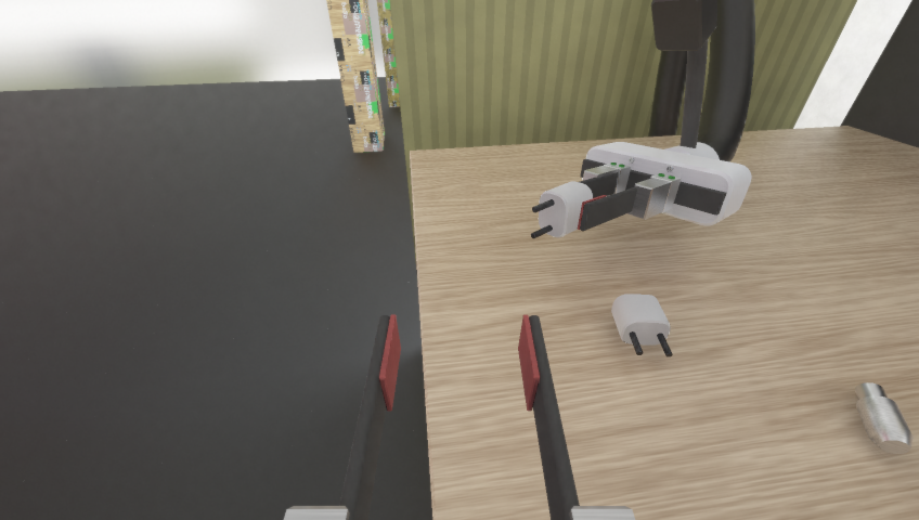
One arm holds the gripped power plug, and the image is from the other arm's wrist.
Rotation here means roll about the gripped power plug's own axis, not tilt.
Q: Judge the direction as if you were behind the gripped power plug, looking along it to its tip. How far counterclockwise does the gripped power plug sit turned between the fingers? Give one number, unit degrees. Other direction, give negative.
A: -1
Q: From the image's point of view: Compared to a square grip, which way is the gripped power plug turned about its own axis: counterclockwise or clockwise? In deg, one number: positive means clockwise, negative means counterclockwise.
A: -1
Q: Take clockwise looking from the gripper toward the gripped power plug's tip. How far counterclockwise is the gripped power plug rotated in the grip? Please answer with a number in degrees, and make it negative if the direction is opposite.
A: -1
